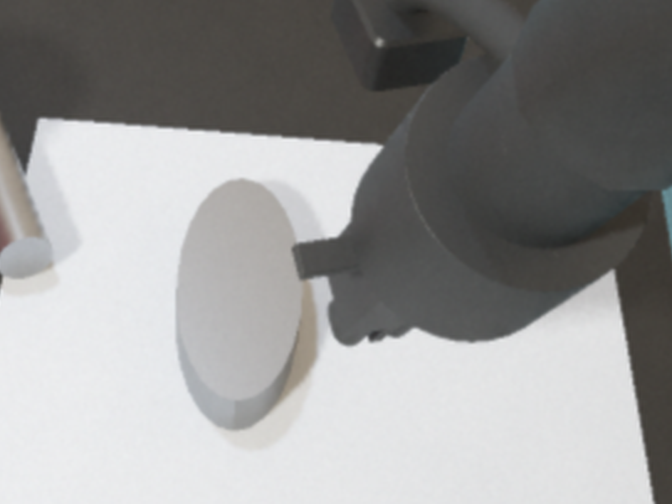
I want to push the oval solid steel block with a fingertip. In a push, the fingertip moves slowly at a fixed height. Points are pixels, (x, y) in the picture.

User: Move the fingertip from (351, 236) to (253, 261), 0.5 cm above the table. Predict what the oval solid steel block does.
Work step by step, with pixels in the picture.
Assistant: In the picture, it goes mostly left.
The center of mass is at (238, 296). Projected to the push's height, it's at (237, 304).
The push's line passes above the center of mass.
Pushing left, above the center of mass, turns it counterclockwise.
Answer: It slides, and turns counterclockwise by about 20° (seen from above).
